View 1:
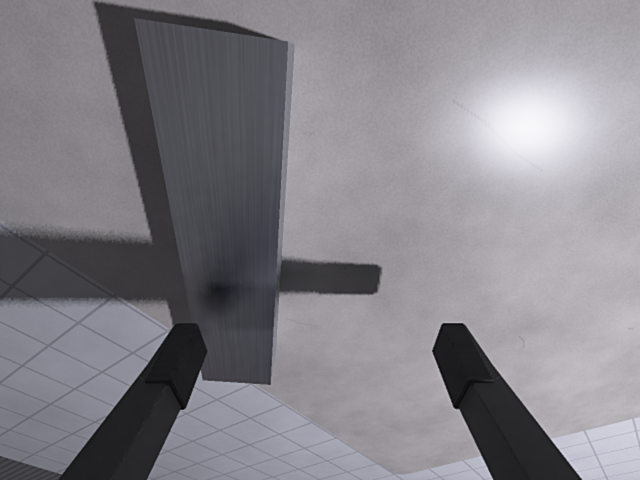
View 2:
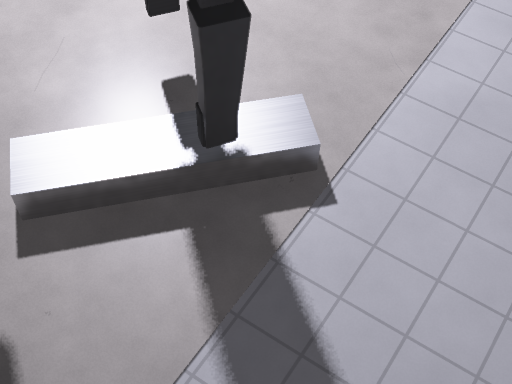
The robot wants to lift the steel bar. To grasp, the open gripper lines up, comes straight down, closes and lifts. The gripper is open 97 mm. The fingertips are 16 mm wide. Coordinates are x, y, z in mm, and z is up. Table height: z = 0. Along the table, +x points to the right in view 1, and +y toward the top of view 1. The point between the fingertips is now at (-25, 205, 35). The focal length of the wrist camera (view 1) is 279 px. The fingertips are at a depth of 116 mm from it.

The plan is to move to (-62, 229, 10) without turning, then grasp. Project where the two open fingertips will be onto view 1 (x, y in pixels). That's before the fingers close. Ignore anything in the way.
(126, 256) and (345, 256)

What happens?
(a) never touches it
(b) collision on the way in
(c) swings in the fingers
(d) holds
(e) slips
d
